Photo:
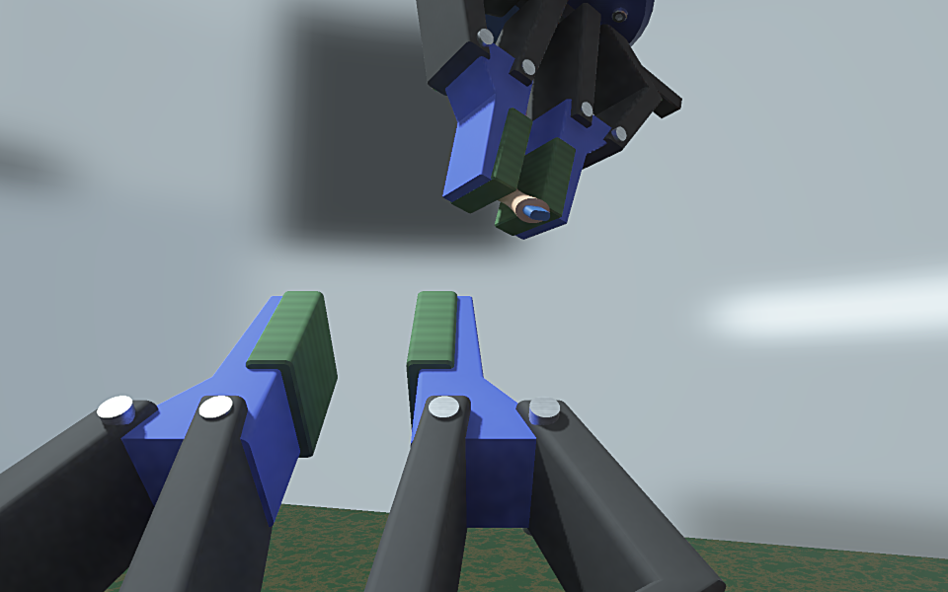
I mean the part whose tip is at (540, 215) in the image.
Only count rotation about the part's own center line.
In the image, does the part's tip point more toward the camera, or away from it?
Toward
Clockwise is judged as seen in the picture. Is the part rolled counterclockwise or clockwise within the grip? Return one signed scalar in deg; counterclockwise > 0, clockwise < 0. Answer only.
+20
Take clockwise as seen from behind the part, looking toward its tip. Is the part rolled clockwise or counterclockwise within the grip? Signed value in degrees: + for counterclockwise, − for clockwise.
-20
